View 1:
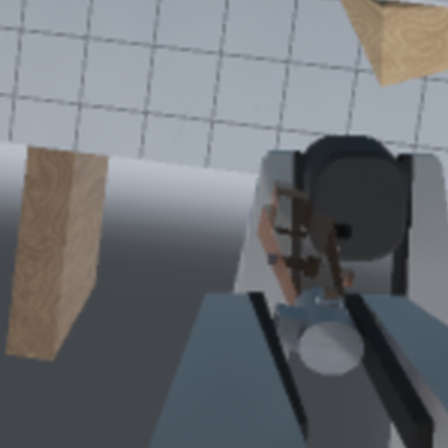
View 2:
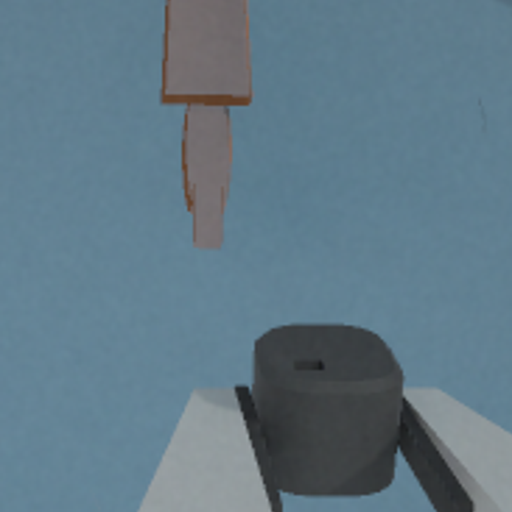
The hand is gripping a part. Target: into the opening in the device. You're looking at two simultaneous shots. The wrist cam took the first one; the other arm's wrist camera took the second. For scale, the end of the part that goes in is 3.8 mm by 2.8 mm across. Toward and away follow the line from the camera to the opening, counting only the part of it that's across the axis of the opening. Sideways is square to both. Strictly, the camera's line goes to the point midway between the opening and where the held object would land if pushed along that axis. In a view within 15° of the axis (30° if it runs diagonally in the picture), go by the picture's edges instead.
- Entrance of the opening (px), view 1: (340, 231)
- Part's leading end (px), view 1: (284, 189)
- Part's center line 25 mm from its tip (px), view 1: (298, 236)
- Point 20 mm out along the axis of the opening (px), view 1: (360, 263)
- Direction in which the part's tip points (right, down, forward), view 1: [0.03, -0.28, 0.96]
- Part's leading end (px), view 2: (207, 245)
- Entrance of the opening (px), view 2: (308, 365)
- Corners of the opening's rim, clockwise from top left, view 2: (291, 360), (322, 360), (325, 369), (294, 369)
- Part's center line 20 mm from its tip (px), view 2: (207, 97)
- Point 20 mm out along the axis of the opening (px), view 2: (317, 216)
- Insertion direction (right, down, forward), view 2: [0.00, 0.93, 0.37]
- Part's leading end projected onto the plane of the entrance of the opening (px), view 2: (205, 332)
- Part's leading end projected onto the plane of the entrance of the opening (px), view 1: (276, 173)
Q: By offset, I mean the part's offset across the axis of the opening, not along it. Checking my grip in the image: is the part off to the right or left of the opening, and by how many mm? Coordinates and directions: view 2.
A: Left, 13.8 mm
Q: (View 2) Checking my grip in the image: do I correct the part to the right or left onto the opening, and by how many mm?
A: Right, 13.8 mm
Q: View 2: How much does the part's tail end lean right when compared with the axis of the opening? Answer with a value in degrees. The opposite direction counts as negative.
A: -1
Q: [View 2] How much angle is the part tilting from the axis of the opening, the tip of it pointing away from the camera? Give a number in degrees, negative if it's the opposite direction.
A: 3
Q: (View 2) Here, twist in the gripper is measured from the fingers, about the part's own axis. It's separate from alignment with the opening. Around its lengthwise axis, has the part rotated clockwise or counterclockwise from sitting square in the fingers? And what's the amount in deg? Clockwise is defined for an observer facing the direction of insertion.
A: Unclear from this view: probably between 30 deg clockwise and 6 deg counterclockwise. A closer look or another angle would help.
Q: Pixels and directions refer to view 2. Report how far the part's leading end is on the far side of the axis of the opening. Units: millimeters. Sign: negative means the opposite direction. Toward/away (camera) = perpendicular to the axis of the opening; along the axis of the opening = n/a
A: 9.6
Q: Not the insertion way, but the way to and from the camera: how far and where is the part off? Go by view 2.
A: 9.6 mm too far from the camera
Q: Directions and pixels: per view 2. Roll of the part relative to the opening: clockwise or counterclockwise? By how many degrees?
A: Hard to tell from this view: somewhere between 19 deg clockwise and 17 deg counterclockwise. I'd look again from closer, or from another side.
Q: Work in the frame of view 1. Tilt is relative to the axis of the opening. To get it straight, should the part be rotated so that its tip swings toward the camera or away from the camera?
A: Away from the camera
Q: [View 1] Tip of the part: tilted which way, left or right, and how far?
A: 3° to the right
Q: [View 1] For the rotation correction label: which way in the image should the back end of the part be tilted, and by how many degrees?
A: Right, 3°
